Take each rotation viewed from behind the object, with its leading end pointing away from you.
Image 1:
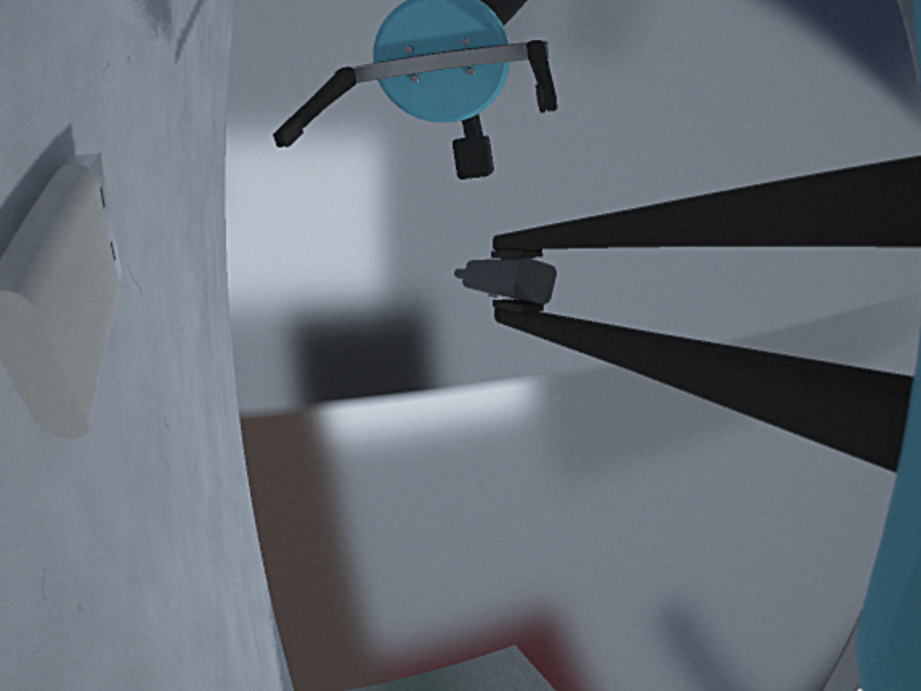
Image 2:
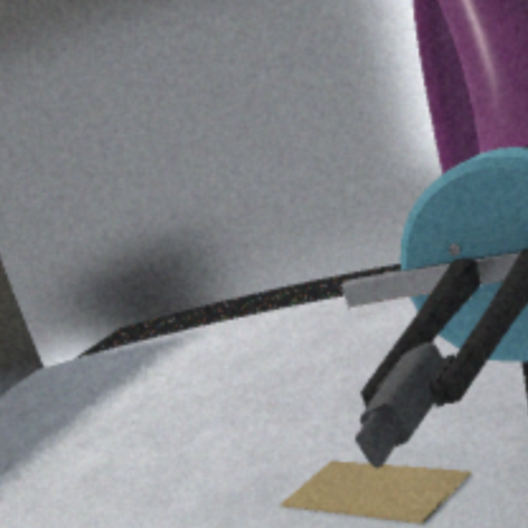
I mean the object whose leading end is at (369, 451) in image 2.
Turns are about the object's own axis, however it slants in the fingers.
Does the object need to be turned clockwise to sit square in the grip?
no
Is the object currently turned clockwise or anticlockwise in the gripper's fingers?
clockwise
